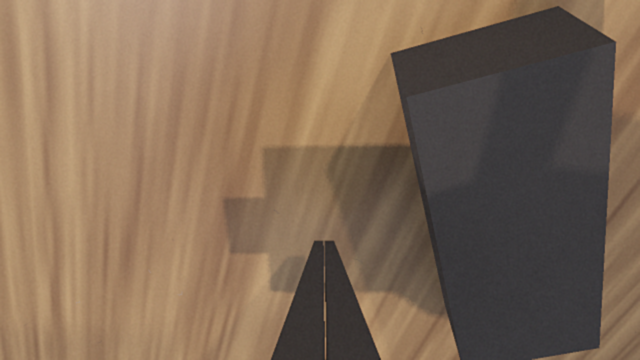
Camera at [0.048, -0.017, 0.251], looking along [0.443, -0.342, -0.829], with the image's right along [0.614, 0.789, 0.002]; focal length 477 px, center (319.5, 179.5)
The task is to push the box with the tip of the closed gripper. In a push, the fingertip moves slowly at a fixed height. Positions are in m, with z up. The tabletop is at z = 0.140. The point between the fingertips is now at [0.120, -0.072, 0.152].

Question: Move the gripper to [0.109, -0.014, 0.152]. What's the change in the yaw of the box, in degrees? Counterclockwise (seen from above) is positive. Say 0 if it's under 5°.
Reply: -28
